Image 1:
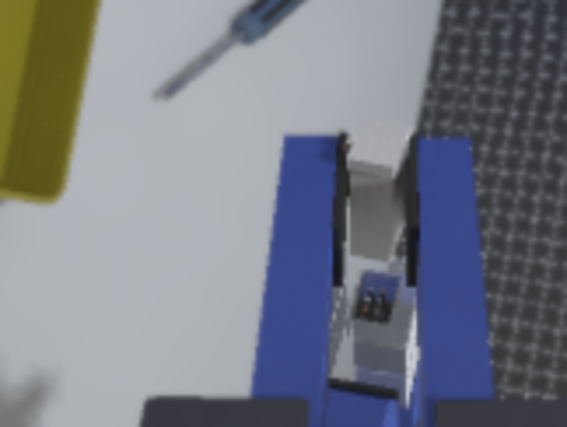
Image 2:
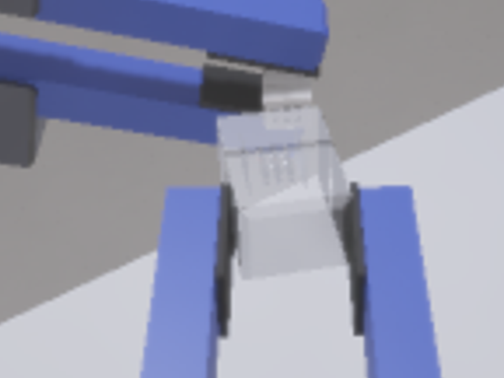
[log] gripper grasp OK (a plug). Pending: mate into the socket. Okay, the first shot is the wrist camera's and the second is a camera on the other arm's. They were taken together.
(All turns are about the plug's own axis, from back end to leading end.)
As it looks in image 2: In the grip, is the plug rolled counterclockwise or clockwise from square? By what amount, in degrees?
counterclockwise, 14.5°

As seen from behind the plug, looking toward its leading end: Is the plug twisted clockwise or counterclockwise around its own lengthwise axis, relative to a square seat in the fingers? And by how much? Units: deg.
clockwise, 14.5°

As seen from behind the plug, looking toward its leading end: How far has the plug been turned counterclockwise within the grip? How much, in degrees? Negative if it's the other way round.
-14.5

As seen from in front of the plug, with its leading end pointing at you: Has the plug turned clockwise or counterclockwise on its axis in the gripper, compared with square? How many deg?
counterclockwise, 14.5°
